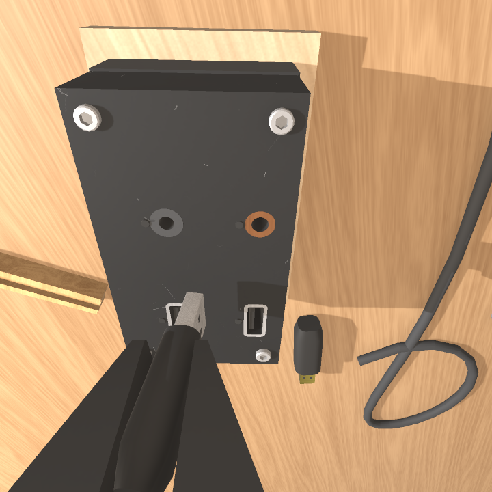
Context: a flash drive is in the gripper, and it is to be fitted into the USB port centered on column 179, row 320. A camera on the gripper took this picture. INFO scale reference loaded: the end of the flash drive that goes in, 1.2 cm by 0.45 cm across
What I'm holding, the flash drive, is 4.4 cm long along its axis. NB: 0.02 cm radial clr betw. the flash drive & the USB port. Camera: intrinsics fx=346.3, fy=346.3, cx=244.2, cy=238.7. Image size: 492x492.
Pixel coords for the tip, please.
(196,308)
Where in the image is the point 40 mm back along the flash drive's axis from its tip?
(143,472)
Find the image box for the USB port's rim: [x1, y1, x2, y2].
[169, 305, 188, 333]
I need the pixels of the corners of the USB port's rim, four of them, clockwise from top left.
(169,305), (185,306), (188,333), (173,333)
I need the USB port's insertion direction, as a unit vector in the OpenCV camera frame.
[0.00, -0.57, 0.82]
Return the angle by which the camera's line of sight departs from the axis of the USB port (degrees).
49°
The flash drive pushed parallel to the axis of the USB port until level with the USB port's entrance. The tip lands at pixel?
(199,289)
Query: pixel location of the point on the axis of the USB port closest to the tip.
(175,339)
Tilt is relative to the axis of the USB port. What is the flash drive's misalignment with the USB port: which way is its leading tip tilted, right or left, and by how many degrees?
Right, 7 degrees
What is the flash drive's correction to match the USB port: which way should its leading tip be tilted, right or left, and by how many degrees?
Left, 7 degrees
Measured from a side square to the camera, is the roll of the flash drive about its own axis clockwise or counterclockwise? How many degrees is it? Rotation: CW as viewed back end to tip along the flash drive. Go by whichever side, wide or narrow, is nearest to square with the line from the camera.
Counterclockwise, 17°
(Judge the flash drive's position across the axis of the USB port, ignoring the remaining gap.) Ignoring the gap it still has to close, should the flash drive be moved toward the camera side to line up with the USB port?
No
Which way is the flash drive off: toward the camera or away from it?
Toward the camera, 14.0 mm.
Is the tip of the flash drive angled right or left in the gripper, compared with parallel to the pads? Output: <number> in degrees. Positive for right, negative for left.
7
